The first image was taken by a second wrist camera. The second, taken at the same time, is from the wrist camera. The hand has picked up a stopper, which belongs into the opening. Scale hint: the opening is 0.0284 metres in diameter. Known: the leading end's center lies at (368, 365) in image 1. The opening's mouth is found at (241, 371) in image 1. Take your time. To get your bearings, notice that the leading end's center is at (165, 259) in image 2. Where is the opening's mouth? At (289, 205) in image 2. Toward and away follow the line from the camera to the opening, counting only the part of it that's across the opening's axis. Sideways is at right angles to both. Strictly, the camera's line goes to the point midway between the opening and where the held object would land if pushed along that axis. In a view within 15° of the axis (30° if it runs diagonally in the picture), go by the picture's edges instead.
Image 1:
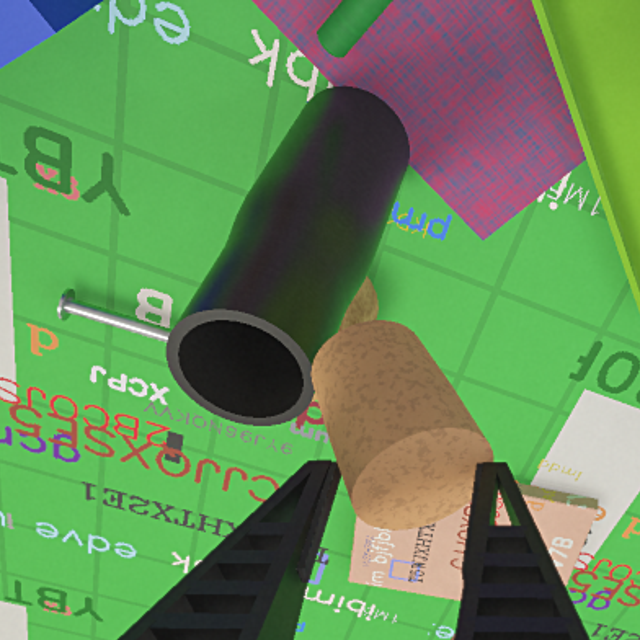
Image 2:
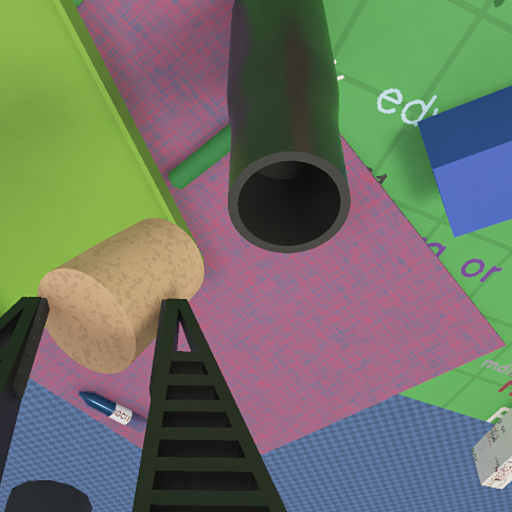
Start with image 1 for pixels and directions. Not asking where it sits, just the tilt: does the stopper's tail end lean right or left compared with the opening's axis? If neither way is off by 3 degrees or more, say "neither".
Right
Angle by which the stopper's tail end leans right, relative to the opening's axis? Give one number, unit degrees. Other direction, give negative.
28
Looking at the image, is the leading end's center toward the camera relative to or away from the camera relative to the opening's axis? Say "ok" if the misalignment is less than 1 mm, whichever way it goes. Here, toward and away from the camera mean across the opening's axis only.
Toward
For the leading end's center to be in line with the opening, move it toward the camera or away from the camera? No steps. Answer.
Away
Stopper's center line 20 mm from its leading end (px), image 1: (400, 429)
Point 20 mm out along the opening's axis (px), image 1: (214, 426)
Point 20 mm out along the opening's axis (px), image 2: (291, 251)
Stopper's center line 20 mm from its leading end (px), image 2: (121, 294)
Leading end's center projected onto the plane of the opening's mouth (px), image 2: (169, 234)
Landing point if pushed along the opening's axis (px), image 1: (378, 336)
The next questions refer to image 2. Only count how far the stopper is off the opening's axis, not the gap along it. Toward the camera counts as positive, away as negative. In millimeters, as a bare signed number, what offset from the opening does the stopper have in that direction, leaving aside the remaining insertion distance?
-12
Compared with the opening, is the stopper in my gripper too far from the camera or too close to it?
It's too far from the camera.
